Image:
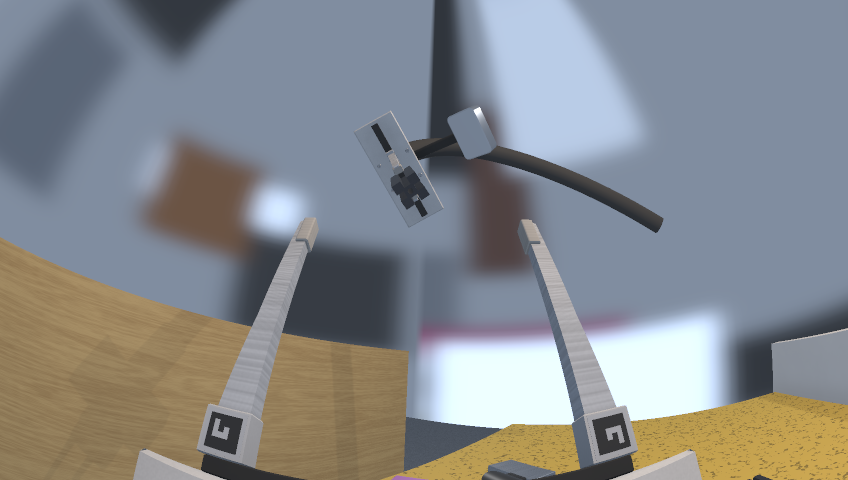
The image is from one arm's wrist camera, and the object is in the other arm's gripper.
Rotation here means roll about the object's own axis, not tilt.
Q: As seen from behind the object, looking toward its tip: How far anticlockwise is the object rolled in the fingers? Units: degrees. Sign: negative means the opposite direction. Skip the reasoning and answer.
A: -5
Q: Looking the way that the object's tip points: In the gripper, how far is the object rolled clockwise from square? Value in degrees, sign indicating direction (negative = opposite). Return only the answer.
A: 5
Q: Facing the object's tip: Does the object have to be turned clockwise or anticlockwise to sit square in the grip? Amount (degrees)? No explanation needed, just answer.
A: 5° clockwise
